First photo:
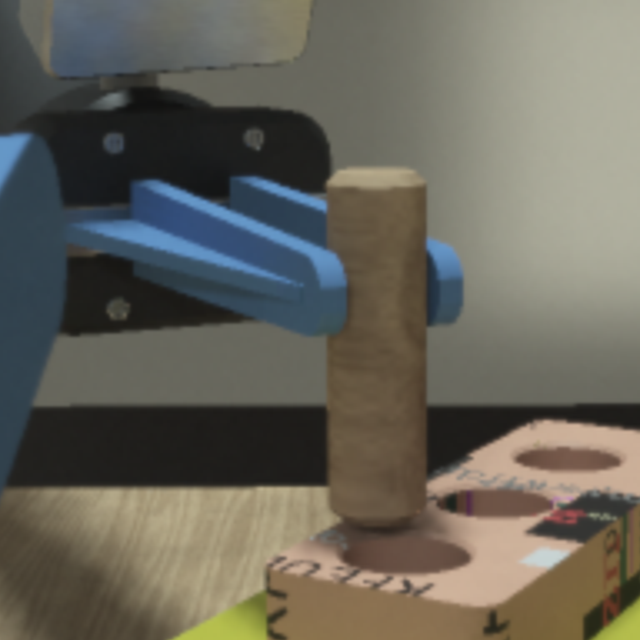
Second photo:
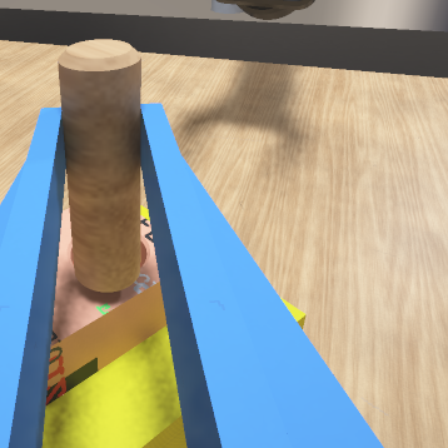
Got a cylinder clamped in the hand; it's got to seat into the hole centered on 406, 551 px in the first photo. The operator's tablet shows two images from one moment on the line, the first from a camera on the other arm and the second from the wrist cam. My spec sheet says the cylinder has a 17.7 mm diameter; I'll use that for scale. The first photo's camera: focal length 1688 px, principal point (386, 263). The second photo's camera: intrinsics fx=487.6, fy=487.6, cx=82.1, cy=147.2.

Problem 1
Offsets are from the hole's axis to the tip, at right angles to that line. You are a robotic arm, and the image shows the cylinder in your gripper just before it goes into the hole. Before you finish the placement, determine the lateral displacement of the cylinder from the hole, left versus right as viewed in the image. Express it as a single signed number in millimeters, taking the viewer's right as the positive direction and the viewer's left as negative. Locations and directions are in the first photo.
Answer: -5.1 mm
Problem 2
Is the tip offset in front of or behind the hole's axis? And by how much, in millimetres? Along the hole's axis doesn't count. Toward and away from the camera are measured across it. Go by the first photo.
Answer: Behind, 12.3 mm
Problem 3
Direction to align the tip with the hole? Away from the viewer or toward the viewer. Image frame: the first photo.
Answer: Toward
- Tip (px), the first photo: (377, 515)
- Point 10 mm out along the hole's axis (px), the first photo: (406, 496)
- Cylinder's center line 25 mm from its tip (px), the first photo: (376, 379)
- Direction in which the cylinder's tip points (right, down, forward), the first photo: [0.00, 0.99, 0.15]
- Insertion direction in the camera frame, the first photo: [0.00, 0.99, 0.15]
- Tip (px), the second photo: (107, 273)
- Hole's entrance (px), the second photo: (108, 250)
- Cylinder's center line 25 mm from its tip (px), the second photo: (104, 196)
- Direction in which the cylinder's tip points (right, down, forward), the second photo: [0.05, 0.88, 0.47]
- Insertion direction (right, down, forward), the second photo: [0.05, 0.88, 0.47]
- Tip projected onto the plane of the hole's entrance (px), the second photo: (107, 281)
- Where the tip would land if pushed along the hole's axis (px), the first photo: (377, 530)
